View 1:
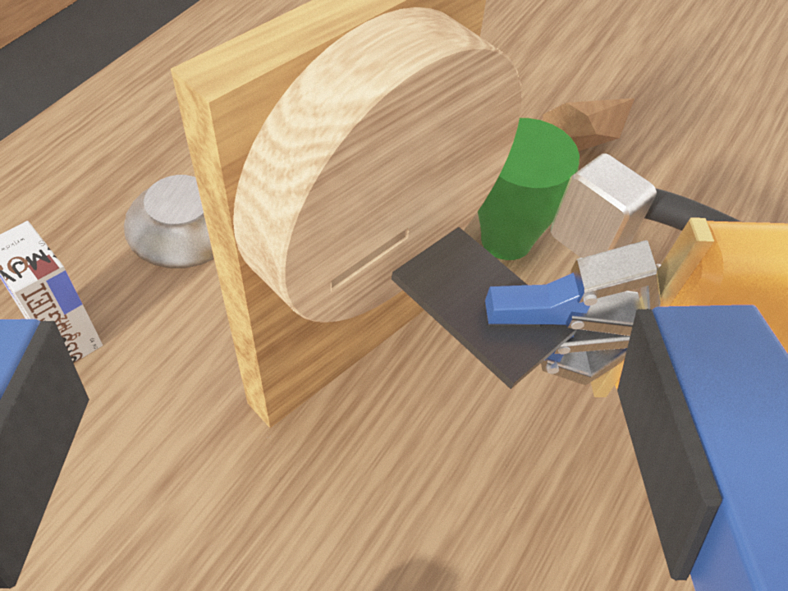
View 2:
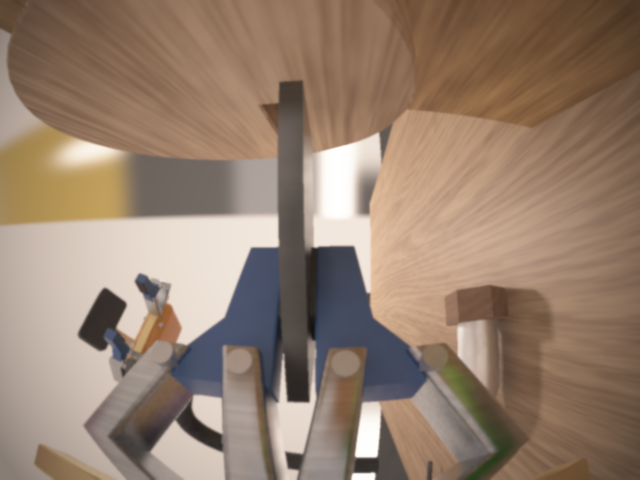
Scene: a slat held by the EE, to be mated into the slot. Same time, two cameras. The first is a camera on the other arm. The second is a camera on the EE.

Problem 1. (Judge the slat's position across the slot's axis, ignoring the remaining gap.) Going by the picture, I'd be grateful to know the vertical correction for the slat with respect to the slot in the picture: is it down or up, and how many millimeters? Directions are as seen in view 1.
Down, 15.5 mm

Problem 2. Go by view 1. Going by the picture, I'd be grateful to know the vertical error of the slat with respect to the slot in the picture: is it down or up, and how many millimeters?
Up, 15.5 mm

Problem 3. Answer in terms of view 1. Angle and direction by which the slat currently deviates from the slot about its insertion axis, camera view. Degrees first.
3° clockwise

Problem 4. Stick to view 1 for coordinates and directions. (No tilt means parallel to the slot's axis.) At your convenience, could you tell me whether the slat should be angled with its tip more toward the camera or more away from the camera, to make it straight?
Away

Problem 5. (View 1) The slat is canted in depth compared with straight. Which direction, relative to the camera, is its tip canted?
Toward the camera

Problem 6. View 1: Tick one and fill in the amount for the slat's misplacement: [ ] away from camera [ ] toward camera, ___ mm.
Away from camera, 19.5 mm
